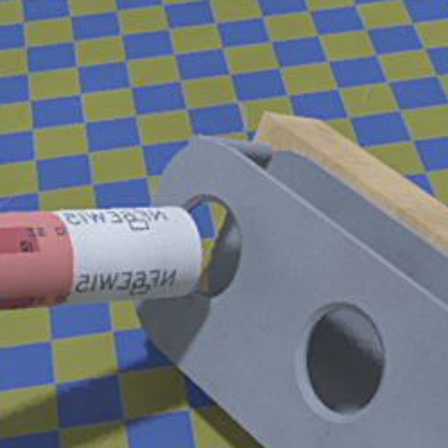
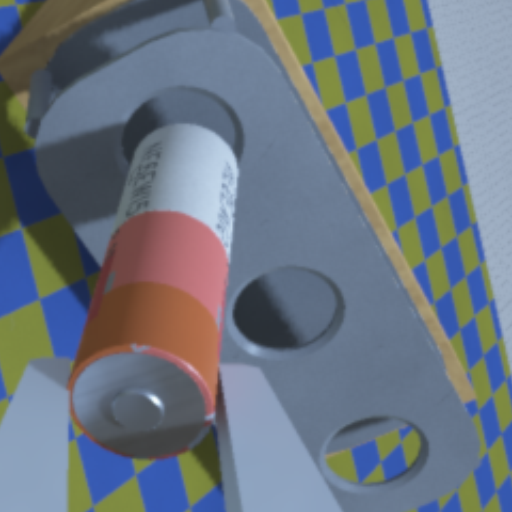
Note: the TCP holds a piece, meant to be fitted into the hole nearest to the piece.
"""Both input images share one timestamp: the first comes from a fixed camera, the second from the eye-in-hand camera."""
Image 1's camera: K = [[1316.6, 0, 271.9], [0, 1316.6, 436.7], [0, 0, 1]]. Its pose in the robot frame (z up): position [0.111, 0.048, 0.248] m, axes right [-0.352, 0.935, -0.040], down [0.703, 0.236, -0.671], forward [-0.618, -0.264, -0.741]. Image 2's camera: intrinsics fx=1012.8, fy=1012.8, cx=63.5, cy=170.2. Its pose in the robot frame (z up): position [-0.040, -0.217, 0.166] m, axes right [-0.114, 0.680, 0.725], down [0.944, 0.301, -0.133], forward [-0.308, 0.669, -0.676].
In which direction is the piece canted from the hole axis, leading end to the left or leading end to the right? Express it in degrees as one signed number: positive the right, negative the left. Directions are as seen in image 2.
10
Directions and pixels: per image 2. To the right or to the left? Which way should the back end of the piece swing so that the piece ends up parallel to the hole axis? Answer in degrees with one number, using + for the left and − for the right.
-10
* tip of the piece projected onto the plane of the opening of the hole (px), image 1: (205, 252)
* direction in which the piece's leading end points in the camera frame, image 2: [0.19, -0.47, 0.86]
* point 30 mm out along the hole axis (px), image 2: (191, 222)
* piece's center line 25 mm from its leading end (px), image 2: (171, 236)
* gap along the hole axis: 8.9 mm
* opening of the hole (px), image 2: (178, 144)
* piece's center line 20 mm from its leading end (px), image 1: (104, 256)
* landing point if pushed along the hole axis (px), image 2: (180, 149)
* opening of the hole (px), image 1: (203, 250)
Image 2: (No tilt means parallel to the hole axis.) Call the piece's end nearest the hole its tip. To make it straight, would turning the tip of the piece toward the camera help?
Yes
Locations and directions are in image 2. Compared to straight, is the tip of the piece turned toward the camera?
No
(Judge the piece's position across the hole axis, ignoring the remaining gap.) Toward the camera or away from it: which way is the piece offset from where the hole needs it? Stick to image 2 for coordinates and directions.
Away
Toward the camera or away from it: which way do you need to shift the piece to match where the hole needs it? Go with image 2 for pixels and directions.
Toward
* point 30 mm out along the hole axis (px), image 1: (105, 246)
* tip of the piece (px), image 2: (184, 170)
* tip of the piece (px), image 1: (178, 251)
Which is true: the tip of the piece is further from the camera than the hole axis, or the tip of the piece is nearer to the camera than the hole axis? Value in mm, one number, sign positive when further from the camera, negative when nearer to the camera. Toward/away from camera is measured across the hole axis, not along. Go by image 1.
-0.9
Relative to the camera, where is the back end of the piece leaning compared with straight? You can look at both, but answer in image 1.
Away from the camera
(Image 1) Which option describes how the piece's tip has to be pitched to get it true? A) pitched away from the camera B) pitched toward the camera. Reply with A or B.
A
